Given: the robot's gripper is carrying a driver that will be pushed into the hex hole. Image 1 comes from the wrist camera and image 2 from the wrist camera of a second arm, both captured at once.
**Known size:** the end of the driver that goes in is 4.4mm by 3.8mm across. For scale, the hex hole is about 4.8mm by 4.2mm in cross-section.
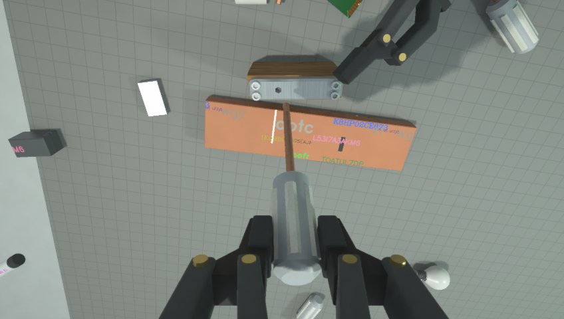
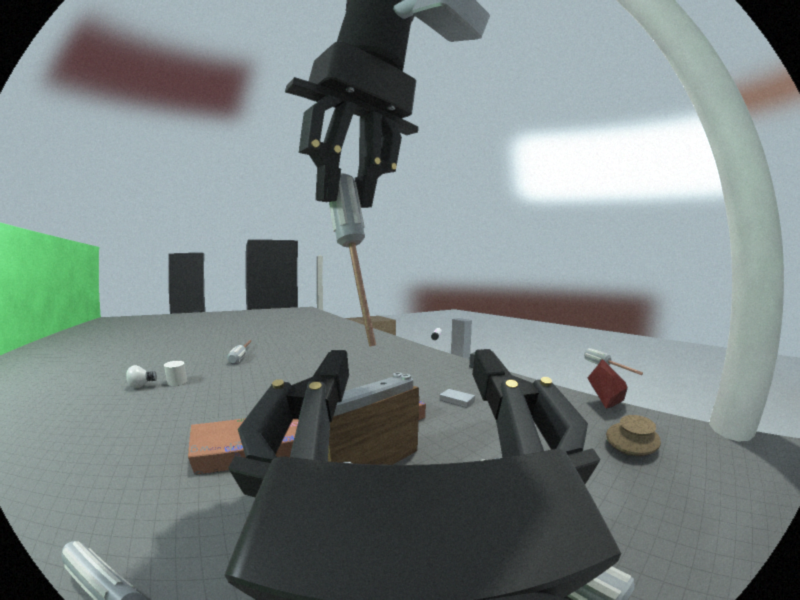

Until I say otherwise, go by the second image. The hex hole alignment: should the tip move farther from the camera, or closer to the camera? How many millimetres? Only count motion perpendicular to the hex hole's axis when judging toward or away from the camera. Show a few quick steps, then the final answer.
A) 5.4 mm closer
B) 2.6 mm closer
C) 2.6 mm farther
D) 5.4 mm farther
The second image: tip at (372, 345), hex hole at (383, 383)
The first image: tip at (286, 104), hex hole at (278, 90)
Let g be the gap along the axis, d the offset away from the second image's camera, and s the offset to the right in the second image
s ≈ -4.4 mm
In the second image it looks 22.5 mm out along the axis: 0.96 g + 0.29 d = 22.5
In the first image it looks 8.9 mm out along the axis: 0.35 g + 0.76 d - 0.55 s = 8.9
Solving: g = 24.2 mm, d = -2.6 mm
Answer: C
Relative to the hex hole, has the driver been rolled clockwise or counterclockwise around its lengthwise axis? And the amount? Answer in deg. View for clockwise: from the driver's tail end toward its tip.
Unclear from this view: probably between 30 deg clockwise and 8 deg counterclockwise. I'd look again from closer, or from another side.
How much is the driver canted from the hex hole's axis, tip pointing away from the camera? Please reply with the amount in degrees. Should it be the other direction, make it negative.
-8
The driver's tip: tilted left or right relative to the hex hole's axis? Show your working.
Tip at (372, 345)
50 mm back along its center line: (355, 264)
If it were straight, that would be at (366, 261)
The difference has a component of 11.4 px left
At about 1.67 px/mm, that's 11.4 / 1.67 = 6.8 mm
Its tail end leans asin(6.8 / 50) = 8° that way, so its tip points right
Answer: Right
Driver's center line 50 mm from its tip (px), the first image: (289, 159)
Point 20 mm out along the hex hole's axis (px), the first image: (278, 101)
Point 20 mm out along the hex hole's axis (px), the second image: (380, 351)
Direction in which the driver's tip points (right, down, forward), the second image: [0.22, 0.97, -0.11]
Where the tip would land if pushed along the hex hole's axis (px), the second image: (376, 385)
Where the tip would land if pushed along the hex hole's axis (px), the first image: (285, 90)
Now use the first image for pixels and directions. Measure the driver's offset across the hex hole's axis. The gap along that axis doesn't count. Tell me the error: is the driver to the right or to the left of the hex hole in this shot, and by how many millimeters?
To the right, 5.1 millimeters
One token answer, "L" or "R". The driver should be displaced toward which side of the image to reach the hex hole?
L
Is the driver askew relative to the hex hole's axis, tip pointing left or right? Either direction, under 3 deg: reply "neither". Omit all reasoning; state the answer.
neither
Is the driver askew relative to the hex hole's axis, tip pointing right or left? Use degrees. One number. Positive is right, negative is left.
-2
